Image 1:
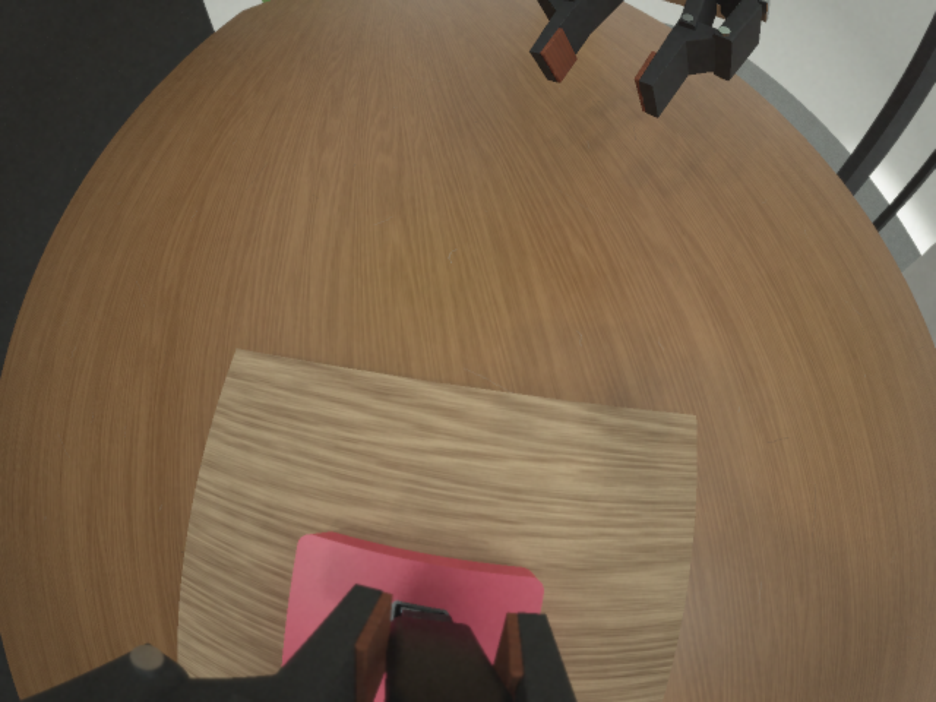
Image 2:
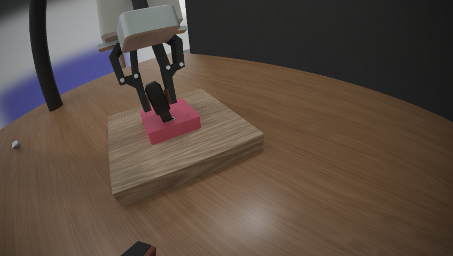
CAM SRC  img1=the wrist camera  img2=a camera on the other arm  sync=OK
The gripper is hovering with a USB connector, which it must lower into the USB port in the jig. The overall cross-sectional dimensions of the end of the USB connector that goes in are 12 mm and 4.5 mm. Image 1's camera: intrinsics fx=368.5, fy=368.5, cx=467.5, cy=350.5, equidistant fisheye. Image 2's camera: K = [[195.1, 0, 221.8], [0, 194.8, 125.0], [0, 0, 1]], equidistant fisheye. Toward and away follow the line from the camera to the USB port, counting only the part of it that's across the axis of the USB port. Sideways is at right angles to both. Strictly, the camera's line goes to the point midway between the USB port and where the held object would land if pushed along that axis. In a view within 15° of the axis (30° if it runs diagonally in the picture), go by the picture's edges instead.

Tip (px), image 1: (425, 619)
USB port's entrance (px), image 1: (419, 617)
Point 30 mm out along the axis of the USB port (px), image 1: (396, 662)
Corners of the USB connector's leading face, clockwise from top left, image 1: (402, 608), (450, 614), (448, 630), (399, 624)
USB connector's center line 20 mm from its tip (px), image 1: (433, 652)
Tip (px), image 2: (167, 119)
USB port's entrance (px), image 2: (168, 119)
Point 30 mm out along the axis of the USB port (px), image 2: (163, 96)
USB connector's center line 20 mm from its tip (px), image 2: (160, 105)
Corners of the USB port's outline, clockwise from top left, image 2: (163, 120), (173, 117), (174, 119), (164, 122)
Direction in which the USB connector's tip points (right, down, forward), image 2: [0.24, 0.78, 0.58]
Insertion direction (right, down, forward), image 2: [0.06, 0.84, 0.54]
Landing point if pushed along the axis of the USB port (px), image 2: (167, 120)
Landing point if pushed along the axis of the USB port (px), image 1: (426, 618)

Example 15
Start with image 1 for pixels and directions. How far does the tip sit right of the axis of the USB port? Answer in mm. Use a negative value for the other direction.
2

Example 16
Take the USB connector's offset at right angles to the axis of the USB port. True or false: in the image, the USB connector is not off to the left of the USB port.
True
